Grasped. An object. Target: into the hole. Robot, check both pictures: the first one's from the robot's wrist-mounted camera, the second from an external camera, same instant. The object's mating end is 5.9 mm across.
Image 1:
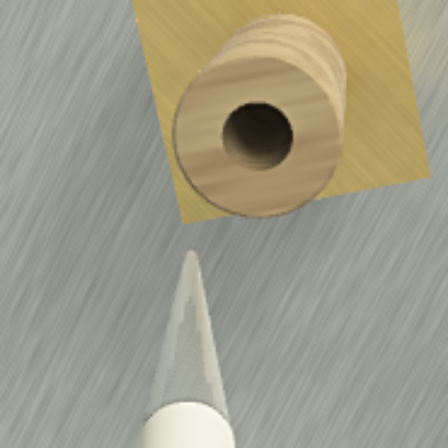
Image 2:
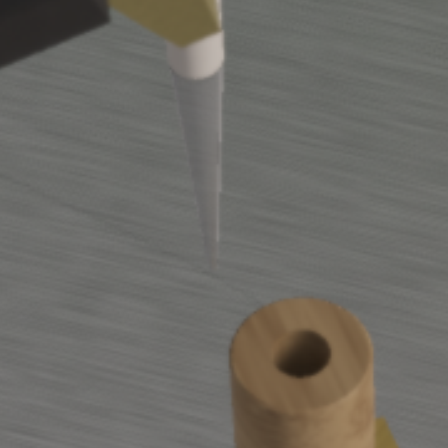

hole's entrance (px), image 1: (257, 136)
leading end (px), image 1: (191, 256)
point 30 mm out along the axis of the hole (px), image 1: (231, 200)
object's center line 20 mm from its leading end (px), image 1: (189, 324)
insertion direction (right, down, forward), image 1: [-0.04, -0.19, 0.98]
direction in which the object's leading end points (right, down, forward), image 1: [-0.15, -0.21, 0.97]
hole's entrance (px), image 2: (301, 353)
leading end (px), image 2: (212, 266)
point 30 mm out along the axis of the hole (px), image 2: (294, 199)
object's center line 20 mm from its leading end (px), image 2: (205, 175)
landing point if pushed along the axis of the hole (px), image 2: (217, 329)
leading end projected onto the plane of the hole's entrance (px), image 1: (205, 225)
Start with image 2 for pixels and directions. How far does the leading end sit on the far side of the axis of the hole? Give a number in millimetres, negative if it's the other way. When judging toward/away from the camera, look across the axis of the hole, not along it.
4.4
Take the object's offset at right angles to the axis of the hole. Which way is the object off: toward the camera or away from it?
Away from the camera, 4.4 mm.
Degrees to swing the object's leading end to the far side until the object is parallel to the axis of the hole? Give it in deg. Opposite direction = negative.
-6.4
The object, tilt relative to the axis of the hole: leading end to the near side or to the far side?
far side
